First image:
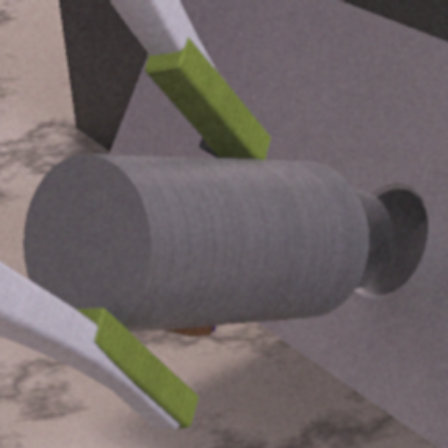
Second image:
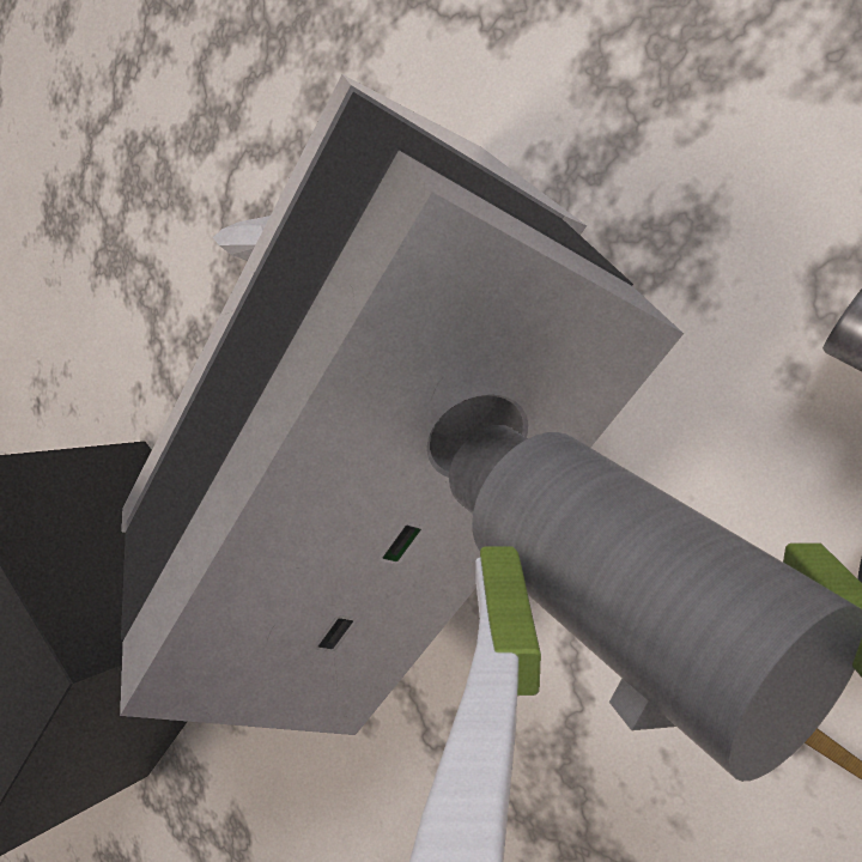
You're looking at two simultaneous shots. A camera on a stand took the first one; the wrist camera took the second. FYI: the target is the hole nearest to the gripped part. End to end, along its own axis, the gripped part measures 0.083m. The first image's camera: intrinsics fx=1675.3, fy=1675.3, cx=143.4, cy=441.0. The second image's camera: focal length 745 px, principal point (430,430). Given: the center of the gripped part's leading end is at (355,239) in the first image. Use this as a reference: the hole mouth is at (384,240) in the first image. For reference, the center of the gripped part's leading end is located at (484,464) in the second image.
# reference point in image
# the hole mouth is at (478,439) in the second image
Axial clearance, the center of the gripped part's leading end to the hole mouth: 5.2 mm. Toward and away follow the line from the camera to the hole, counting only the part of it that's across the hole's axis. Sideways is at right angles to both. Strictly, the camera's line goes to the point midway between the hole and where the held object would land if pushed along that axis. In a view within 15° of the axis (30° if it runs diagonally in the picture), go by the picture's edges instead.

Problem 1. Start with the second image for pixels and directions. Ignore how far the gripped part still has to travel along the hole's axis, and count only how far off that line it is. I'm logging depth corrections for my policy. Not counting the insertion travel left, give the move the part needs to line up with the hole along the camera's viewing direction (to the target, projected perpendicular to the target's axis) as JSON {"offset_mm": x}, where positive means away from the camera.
{"offset_mm": -4}
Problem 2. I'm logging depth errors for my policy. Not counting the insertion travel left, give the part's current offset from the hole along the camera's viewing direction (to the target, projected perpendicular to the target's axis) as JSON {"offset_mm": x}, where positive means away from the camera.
{"offset_mm": 4}
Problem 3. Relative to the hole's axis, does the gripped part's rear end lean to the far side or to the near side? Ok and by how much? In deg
near side, 1°
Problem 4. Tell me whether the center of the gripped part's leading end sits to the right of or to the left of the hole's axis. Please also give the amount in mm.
left, 2 mm
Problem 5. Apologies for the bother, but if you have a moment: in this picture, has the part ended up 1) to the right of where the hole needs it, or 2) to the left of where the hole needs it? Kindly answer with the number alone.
2
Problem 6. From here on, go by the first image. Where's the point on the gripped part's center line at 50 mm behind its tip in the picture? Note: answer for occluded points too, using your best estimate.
(203,242)
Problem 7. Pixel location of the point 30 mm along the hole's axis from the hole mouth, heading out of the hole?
(280,206)
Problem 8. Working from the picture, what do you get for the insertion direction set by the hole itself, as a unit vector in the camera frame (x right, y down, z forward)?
[0.80, 0.16, 0.58]
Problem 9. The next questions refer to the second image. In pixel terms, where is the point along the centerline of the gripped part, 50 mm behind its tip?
(642,579)
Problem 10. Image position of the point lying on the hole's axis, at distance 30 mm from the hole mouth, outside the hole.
(525,525)
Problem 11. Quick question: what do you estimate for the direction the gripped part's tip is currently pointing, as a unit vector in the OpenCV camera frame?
[-0.54, -0.40, 0.75]
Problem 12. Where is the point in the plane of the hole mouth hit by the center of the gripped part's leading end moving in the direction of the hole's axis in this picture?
(477,451)
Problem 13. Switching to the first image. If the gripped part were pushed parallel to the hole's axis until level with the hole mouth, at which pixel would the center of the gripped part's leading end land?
(372,244)
